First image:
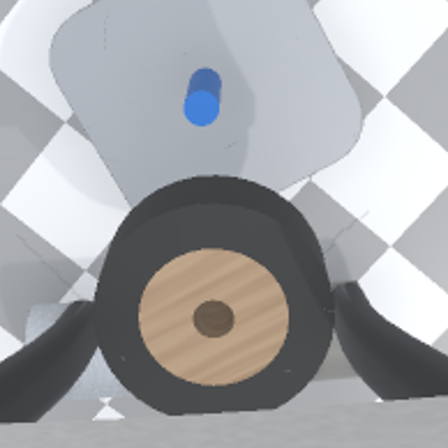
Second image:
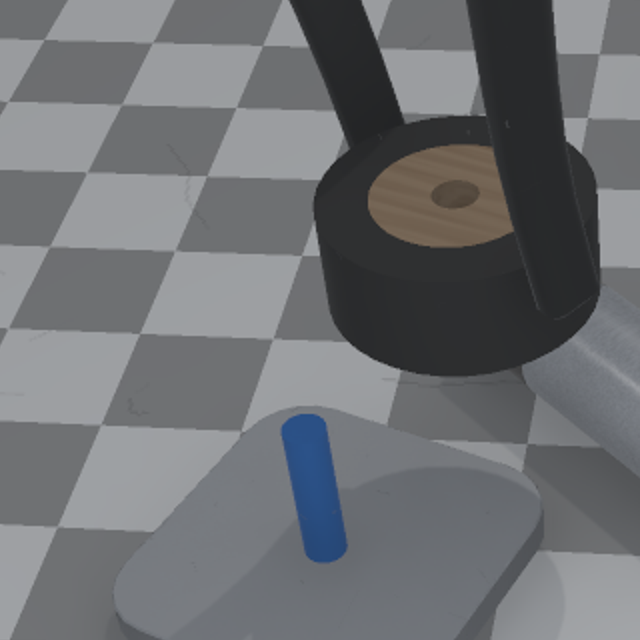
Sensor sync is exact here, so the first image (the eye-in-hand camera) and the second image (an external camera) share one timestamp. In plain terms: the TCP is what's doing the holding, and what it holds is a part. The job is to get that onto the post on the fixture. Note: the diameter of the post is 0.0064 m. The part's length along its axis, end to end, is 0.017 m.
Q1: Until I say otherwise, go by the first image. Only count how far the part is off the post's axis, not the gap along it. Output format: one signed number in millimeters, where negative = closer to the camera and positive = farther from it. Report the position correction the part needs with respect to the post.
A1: -28.7

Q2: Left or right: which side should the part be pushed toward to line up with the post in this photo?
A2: left

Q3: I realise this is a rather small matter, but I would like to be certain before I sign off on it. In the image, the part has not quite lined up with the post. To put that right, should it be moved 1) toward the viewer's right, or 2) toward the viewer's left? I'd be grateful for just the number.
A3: 2

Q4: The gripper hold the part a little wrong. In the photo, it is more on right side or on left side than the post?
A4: Right side
